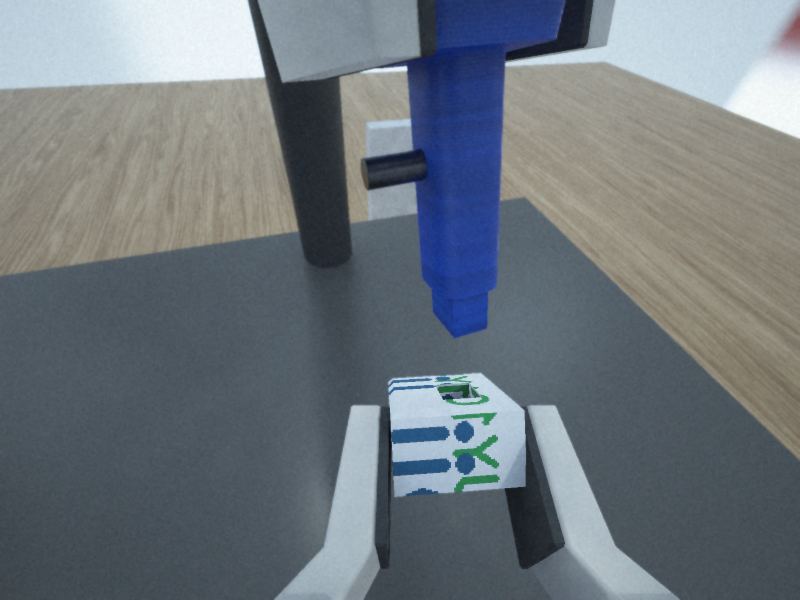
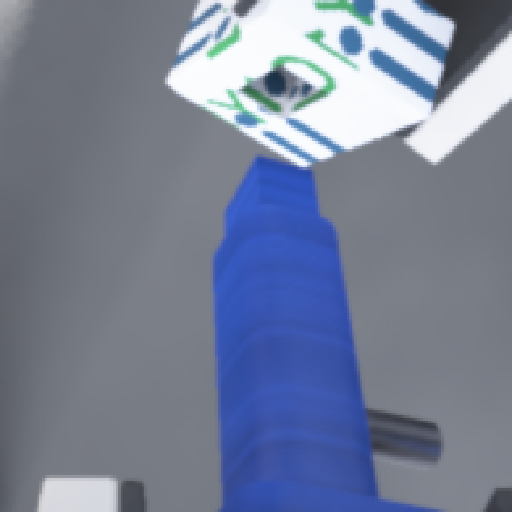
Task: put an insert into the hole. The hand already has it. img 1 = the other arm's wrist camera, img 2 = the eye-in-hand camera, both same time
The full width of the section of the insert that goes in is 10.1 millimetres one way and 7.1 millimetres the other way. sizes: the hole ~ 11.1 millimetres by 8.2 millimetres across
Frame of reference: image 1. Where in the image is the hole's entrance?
(456, 390)

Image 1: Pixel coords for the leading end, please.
(458, 321)

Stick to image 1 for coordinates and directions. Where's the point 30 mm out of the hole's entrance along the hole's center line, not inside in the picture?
(451, 254)

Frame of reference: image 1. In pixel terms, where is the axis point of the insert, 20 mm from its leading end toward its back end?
(456, 227)

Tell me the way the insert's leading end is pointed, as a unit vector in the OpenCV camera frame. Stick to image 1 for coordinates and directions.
[0.10, 0.86, 0.51]

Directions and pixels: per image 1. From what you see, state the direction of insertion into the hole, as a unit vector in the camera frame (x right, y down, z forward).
[0.05, 1.00, 0.03]

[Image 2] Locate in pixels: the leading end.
(267, 189)

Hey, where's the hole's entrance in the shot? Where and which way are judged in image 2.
(281, 93)

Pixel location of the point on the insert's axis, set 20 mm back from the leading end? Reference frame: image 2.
(280, 322)

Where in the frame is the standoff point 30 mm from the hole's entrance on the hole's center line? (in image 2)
(208, 299)

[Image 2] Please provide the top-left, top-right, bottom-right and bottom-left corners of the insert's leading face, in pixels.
(256, 154), (310, 169), (276, 222), (225, 209)

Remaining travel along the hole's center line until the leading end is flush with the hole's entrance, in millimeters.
15.9 mm

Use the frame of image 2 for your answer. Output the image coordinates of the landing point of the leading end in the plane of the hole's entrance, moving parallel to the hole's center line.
(304, 81)

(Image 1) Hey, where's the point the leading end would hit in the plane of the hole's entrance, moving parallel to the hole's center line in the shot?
(462, 397)

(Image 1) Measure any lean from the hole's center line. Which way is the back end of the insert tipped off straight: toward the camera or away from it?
The back end is tipped toward the camera.

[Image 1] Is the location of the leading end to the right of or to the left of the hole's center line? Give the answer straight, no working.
right

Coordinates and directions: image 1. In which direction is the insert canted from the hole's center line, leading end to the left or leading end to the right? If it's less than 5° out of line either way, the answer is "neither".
neither

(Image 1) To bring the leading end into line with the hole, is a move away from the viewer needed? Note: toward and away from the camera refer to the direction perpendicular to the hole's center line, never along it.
yes

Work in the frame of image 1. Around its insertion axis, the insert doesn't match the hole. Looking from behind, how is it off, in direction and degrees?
Counter-clockwise by 13°

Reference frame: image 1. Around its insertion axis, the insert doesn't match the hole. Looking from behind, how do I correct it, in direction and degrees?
Clockwise by 13°
